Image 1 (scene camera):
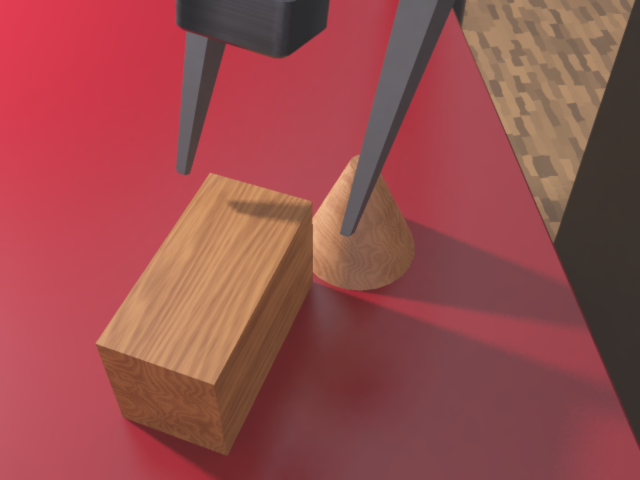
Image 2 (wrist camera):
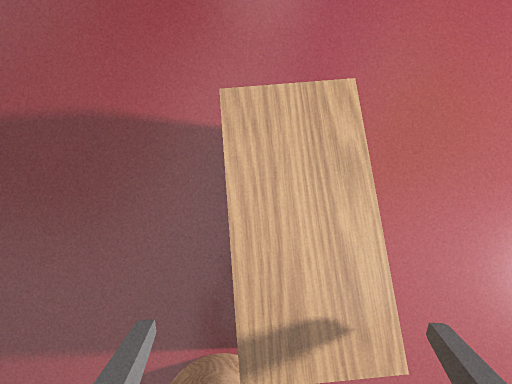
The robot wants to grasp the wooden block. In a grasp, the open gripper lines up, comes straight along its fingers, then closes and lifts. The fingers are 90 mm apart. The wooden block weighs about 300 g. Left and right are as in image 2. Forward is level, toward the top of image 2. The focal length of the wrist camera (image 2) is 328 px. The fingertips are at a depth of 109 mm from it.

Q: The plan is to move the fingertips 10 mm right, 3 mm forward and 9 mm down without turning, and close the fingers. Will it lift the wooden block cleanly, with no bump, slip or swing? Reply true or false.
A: false

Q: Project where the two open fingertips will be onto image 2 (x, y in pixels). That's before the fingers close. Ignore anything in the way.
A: [192, 313] and [441, 315]
